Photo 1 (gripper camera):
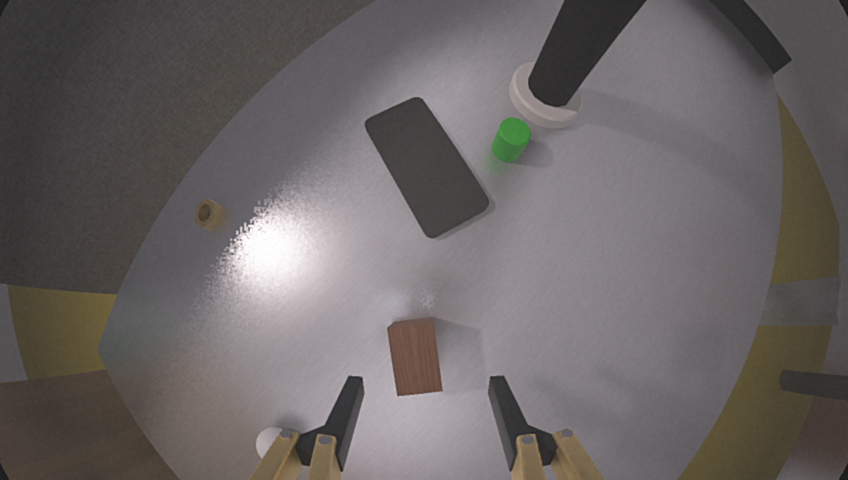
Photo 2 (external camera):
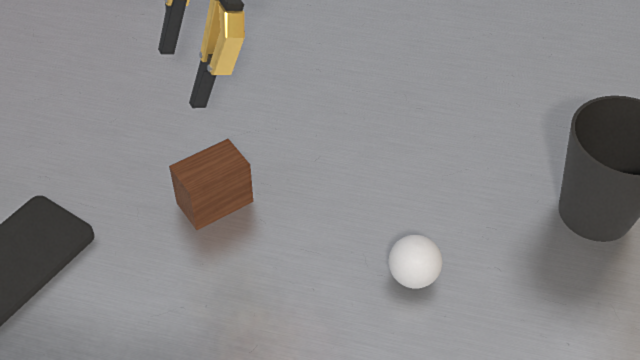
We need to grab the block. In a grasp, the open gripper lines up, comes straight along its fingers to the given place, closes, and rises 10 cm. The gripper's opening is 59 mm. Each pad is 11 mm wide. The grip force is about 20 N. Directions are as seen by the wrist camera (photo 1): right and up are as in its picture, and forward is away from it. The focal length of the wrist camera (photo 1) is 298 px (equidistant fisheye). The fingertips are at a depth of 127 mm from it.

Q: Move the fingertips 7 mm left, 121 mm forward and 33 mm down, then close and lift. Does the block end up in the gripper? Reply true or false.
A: true

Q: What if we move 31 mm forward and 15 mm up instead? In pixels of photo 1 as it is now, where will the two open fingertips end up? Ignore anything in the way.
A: [372, 335] and [478, 335]

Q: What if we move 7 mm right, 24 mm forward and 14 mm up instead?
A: [383, 342] and [493, 341]

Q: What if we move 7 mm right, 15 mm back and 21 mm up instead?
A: [372, 358] and [516, 356]

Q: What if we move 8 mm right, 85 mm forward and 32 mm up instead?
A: [395, 290] and [476, 290]
